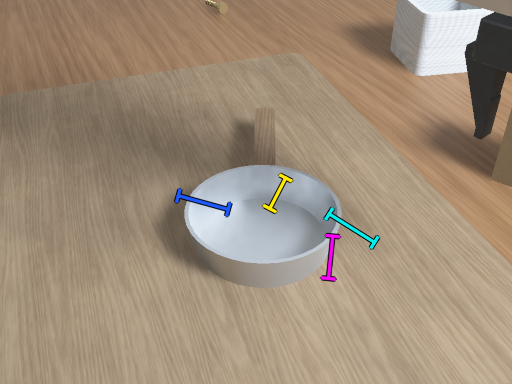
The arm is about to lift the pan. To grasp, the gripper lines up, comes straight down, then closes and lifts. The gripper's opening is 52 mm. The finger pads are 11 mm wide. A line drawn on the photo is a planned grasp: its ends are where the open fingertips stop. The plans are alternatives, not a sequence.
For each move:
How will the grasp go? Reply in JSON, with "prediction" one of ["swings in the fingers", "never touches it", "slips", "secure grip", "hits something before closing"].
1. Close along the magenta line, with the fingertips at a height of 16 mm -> {"prediction": "hits something before closing"}
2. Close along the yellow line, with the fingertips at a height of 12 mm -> {"prediction": "swings in the fingers"}
